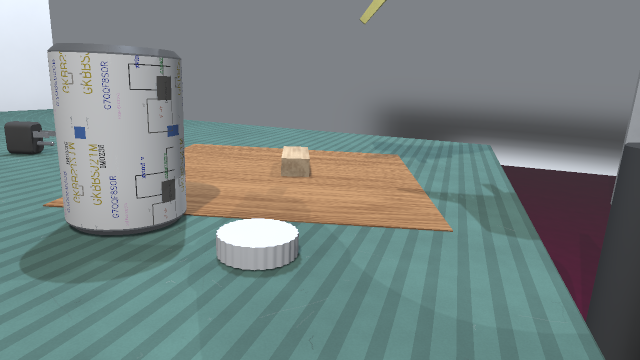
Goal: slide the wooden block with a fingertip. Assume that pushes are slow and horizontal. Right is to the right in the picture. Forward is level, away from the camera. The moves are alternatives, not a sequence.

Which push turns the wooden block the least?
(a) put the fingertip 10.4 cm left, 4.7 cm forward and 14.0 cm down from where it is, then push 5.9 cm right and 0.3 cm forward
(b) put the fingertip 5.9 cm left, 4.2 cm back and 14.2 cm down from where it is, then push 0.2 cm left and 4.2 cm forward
(b)

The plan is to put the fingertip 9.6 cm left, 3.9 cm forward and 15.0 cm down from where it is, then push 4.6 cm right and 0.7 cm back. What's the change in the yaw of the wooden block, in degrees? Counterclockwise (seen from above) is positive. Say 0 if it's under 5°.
-53

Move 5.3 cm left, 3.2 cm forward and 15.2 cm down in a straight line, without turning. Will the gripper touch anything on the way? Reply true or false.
true

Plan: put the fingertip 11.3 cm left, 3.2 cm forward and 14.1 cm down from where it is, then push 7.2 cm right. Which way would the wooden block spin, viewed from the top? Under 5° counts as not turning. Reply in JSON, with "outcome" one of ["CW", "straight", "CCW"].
{"outcome": "CW"}

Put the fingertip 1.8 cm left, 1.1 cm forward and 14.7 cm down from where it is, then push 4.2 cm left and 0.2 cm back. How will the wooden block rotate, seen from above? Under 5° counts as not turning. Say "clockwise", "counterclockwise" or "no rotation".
clockwise

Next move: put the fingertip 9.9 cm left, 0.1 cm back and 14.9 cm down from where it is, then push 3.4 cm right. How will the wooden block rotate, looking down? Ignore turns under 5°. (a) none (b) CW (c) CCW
c

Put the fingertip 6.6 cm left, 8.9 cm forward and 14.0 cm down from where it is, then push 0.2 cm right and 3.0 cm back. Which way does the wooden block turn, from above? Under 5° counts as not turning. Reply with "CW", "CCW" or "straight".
straight

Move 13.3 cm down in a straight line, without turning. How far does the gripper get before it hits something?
All the way

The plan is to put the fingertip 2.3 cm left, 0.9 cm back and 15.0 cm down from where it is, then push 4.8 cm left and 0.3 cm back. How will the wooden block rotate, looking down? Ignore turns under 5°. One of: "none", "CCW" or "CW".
CW

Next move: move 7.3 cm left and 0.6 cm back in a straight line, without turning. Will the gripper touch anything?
No.

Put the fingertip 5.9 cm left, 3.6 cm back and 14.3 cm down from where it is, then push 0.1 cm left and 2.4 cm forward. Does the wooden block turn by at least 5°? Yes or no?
No

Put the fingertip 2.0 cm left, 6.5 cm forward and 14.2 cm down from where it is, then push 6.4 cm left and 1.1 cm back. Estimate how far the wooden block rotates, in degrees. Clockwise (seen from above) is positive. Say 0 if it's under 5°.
-39

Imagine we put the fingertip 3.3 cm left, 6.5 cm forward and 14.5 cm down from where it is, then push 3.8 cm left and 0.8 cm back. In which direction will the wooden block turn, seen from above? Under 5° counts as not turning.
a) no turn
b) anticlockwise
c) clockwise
b

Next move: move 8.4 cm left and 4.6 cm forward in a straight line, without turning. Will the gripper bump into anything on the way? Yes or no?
No

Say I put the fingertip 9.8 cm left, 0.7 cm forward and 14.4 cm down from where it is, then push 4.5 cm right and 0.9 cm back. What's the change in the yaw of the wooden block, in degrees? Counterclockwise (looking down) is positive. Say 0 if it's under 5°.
41

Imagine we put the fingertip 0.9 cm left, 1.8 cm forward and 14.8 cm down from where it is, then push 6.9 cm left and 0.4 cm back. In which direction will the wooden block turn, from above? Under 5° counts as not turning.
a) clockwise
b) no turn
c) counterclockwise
a
